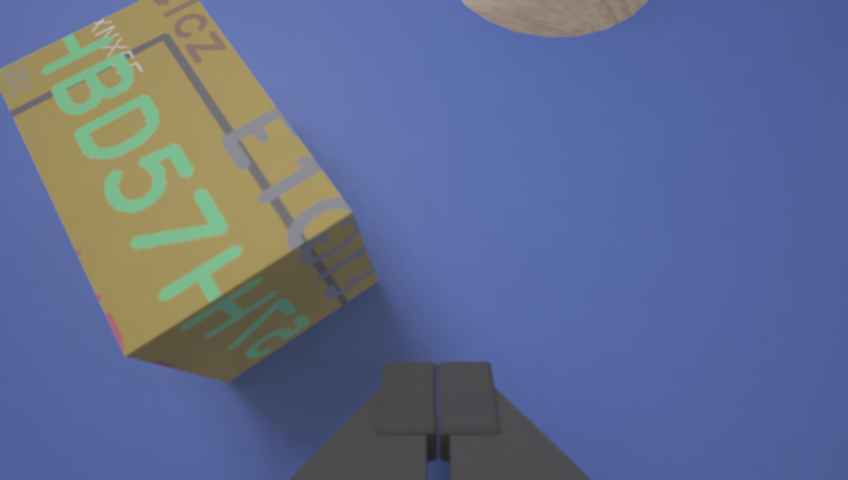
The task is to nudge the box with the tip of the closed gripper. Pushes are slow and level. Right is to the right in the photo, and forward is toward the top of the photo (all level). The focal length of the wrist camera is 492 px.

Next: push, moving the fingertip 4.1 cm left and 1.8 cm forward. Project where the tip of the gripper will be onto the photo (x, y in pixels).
(236, 282)

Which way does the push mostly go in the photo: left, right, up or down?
left

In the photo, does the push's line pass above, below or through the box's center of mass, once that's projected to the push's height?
Below it

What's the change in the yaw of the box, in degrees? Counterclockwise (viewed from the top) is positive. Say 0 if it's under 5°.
-18
